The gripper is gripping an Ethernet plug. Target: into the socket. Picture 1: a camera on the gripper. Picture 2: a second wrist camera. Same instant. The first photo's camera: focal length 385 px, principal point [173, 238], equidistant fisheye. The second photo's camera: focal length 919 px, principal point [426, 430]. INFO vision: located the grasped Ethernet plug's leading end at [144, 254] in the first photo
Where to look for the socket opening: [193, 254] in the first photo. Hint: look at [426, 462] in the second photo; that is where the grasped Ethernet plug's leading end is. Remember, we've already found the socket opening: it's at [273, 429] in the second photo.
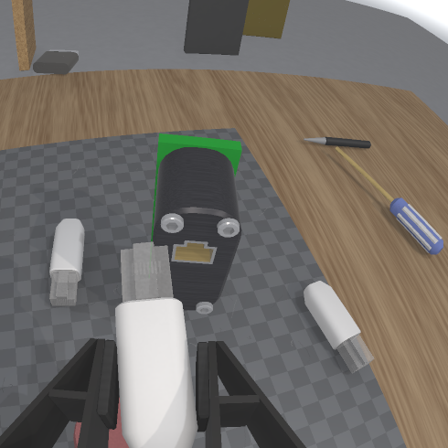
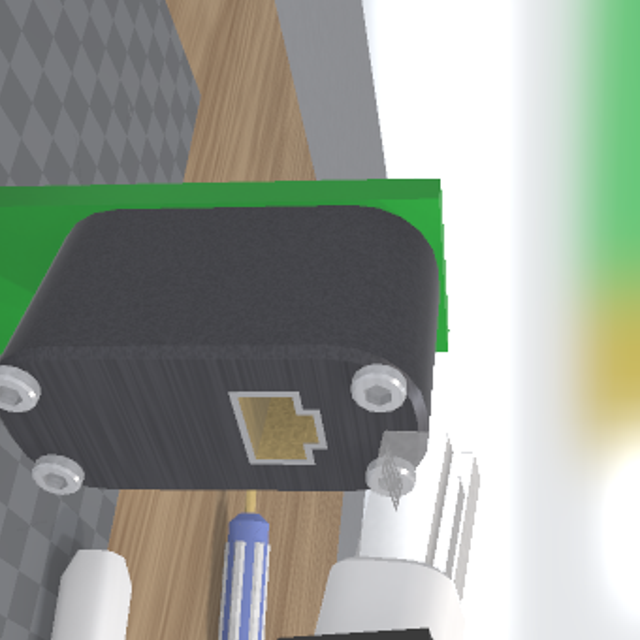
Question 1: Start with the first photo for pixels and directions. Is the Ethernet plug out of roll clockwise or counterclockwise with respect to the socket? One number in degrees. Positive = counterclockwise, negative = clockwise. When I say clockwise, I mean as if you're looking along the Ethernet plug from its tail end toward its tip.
5.9

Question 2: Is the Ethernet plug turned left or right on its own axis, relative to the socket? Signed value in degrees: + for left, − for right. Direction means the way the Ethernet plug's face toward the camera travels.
5.9

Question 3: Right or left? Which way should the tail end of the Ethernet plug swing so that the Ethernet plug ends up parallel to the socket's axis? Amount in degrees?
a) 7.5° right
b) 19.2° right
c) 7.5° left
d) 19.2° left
c

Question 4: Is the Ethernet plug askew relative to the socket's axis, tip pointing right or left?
left

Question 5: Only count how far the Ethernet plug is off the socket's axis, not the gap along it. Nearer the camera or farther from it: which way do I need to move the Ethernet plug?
Farther from it.

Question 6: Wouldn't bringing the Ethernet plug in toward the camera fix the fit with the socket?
No

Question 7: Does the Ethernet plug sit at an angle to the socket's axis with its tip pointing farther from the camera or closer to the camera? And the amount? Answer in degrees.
closer, 7.1°
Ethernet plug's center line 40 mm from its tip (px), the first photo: [158, 415]
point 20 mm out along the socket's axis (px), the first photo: [194, 306]
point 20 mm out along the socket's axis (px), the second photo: [244, 553]
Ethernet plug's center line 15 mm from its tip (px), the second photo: [401, 593]
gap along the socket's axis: 19 mm
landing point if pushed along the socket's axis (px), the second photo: [435, 340]
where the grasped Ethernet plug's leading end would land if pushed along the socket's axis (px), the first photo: [149, 201]
